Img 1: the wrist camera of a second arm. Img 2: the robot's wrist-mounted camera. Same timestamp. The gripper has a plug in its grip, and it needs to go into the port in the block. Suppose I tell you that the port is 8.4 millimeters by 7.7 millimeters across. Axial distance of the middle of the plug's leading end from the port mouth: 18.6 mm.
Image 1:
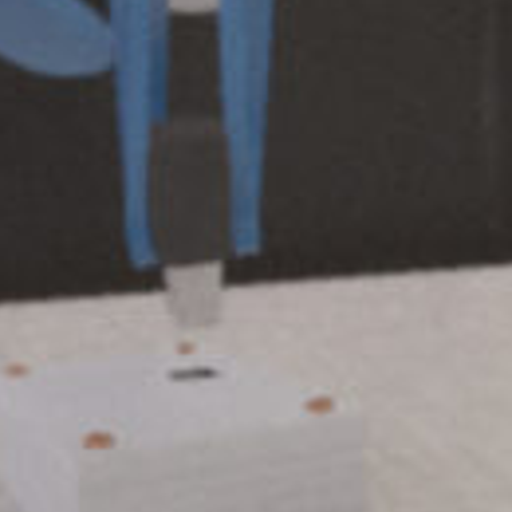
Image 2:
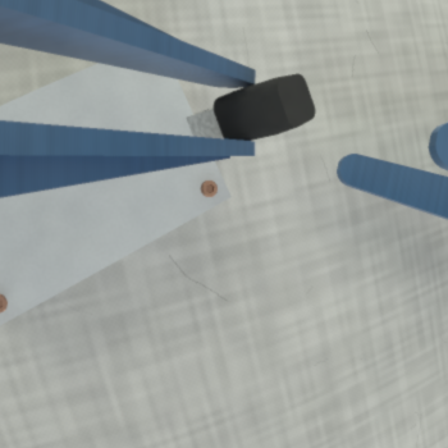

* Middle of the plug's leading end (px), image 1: [192, 318]
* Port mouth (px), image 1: [192, 374]
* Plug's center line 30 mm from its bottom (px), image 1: [188, 143]
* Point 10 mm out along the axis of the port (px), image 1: [189, 327]
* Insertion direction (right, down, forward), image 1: [0.06, 0.98, 0.20]
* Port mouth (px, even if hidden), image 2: [24, 150]
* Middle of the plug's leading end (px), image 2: [201, 126]
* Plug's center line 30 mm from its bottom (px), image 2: [288, 102]
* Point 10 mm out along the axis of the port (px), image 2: [24, 147]
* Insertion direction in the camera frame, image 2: [-0.52, 0.10, 0.85]
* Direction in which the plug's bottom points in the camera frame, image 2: [-0.76, 0.15, 0.63]
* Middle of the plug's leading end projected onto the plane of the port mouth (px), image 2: [179, 134]
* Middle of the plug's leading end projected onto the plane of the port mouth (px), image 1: [200, 427]
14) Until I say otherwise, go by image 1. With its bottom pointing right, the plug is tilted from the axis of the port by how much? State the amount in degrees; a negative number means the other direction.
-2
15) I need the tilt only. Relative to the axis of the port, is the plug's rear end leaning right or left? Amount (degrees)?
Right, 2 deg
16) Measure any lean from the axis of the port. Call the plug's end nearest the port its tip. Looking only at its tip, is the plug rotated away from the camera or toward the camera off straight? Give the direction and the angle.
Away from the camera, 19°
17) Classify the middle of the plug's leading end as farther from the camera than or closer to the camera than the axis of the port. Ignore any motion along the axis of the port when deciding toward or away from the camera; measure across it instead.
Closer
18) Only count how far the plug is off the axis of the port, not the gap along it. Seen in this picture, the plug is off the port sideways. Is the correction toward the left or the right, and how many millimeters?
Toward the left, 0.7 mm
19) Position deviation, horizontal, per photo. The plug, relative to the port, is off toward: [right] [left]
Right
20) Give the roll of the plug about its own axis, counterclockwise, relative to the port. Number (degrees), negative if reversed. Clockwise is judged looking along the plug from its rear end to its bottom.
-2
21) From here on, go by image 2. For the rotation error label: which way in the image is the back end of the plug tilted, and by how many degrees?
Right, 19°
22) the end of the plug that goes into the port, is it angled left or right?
left
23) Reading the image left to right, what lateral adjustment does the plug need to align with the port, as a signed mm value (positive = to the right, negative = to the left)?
-44.0 mm
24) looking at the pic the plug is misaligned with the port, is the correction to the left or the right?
to the left
